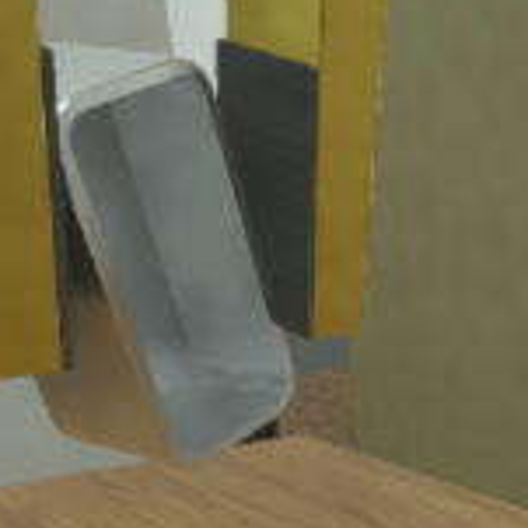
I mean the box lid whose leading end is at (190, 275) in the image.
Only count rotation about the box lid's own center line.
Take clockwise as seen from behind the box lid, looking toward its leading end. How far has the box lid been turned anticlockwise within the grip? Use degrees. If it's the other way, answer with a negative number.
-16.8
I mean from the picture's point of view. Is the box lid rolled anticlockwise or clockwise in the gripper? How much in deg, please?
Anticlockwise, 16.8°
